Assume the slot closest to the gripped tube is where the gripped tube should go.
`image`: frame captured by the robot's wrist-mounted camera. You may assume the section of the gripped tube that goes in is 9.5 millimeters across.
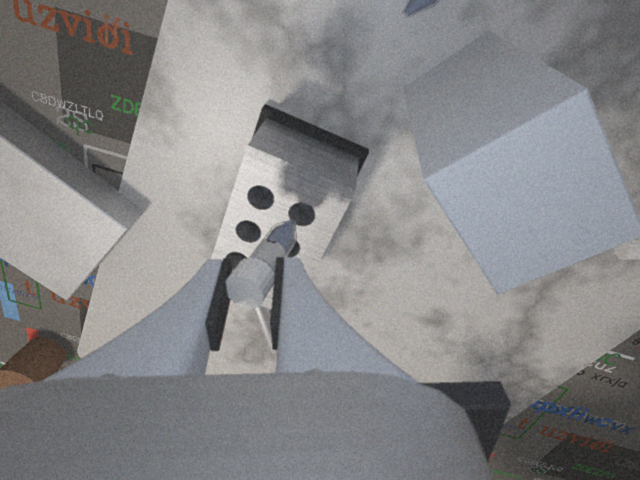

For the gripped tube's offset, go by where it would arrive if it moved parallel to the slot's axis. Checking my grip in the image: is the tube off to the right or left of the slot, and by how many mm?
Left, 2.3 mm
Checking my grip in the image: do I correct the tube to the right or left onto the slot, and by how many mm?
Right, 2.3 mm
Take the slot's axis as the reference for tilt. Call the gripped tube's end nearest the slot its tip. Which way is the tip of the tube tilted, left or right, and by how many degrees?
Right, 10 degrees
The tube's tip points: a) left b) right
b
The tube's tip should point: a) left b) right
a
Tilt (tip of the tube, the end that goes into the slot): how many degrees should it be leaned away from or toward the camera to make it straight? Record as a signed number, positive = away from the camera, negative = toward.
4°
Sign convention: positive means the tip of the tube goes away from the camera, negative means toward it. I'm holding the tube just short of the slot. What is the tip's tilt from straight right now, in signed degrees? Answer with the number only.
-4
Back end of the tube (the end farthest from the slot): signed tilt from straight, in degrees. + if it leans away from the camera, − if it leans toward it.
4°
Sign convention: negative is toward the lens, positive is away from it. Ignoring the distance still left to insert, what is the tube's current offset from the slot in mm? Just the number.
-1.0
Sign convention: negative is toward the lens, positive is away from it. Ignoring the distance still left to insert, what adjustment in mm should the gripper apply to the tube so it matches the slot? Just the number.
1.0
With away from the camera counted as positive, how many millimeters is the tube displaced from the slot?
-1.0 mm
